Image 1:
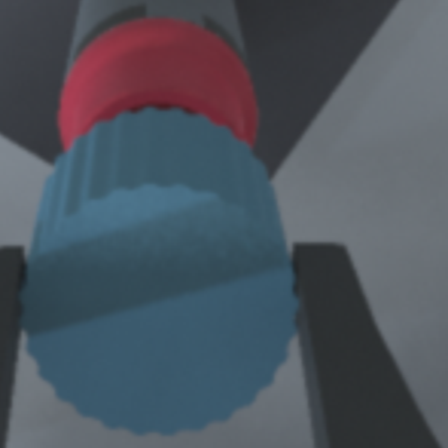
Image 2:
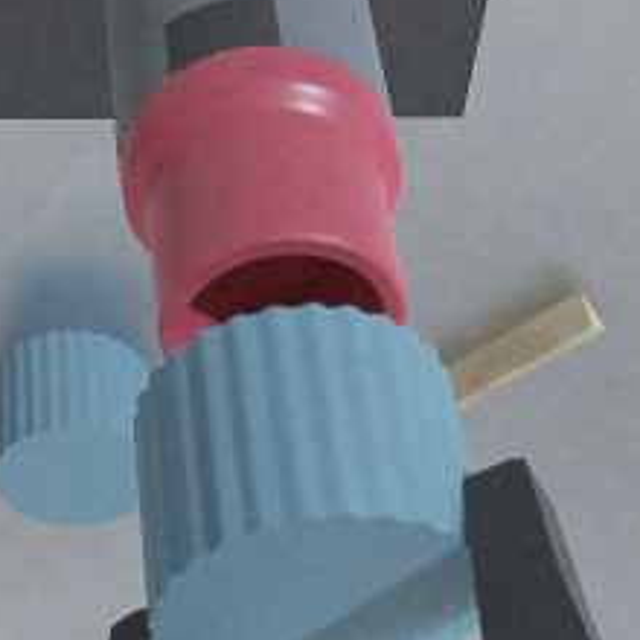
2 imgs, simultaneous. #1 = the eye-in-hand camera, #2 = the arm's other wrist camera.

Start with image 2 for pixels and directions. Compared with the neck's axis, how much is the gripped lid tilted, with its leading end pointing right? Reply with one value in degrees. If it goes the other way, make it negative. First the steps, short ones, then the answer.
Leading end at (294, 417)
10 mm back along its center line: (309, 521)
If it were straight, that would be at (309, 521)
The difference has a component of 0.0 px left
At about 13.3 px/mm, that's 0.0 / 13.3 = 0.0 mm
Its rear end leans asin(0.0 / 10) = 0° that way
Answer: 0
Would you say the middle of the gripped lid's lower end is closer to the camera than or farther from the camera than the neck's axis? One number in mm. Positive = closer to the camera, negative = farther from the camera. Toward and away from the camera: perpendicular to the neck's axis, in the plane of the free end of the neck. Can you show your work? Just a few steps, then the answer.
Image 2: leading end at (294, 417), neck at (284, 330)
Image 1: leading end at (158, 221), neck at (159, 174)
Let g be the gap along the axis, d the offset away from image 2's camera, and s the offset to the right in image 2
s ≈ -0.2 mm
In image 2 it looks 6.7 mm out along the axis: 0.74 g + 0.67 d = 6.7
In image 1 it looks 4.8 mm out along the axis: 0.41 g - 0.84 d - 0.37 s = 4.8
Solving: g = 9.8 mm, d = -0.8 mm
Answer: +0.8
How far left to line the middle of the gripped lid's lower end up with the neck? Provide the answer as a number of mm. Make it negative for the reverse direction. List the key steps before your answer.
Leading end at (294, 417), neck at (284, 330)
Gap along the axis ≈ 9.9 mm
Pushed straight on, it lands at (280, 323)
Its miss has a component of 2.8 px left
Scale that way ≈ 12.15 px/mm
Offset = 2.8 / 12.15 = 0.2 mm
Answer: -0.2
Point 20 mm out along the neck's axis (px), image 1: (160, 260)
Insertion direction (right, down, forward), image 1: [-0.02, -0.25, 0.97]
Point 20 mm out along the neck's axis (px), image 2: (313, 528)
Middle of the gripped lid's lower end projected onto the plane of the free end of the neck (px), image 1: (158, 181)
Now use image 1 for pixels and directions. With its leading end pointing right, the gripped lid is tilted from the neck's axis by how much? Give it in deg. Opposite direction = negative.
0
